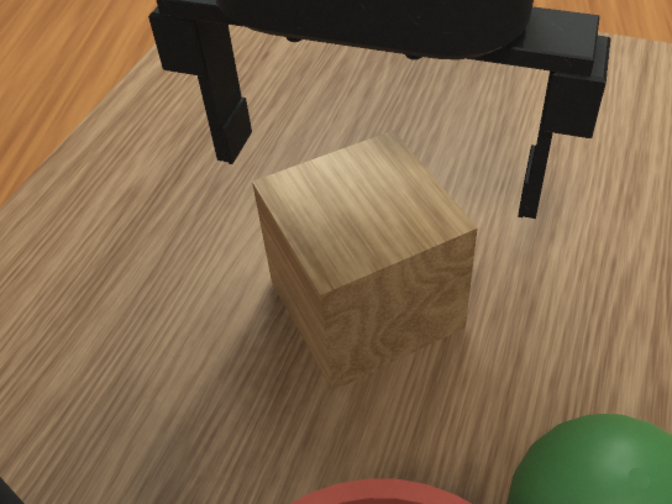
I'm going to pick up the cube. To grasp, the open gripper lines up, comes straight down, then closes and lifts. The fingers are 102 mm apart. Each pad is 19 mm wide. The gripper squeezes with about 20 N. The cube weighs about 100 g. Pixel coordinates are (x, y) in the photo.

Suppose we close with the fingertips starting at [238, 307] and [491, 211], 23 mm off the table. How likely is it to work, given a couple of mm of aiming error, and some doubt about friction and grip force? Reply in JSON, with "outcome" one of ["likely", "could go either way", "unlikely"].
{"outcome": "likely"}
